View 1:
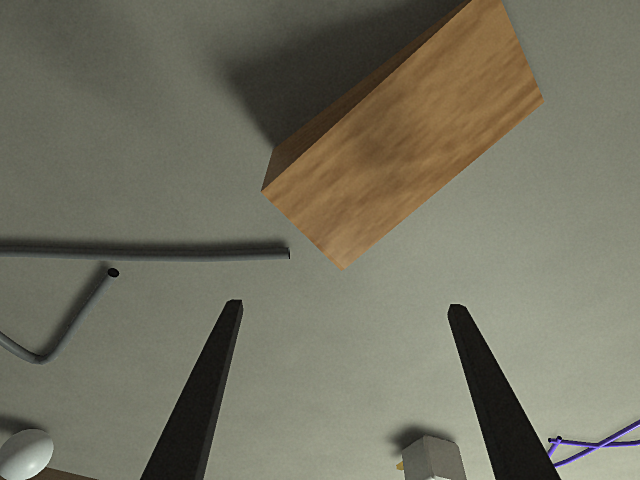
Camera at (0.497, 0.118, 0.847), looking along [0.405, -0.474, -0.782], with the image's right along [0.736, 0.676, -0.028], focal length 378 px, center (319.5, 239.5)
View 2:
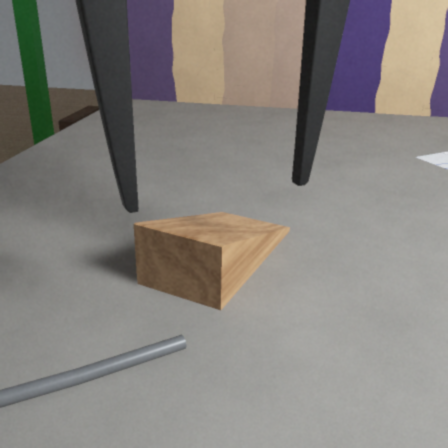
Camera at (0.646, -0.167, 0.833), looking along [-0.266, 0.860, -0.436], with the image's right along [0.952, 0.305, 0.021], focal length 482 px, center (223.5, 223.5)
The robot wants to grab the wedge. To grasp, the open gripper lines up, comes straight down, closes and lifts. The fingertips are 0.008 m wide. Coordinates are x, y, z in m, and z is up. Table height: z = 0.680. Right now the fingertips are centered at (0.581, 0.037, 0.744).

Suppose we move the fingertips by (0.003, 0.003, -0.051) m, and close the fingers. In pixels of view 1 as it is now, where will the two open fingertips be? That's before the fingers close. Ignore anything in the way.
(270, 229) and (433, 232)

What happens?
It slips out as the fingers close.
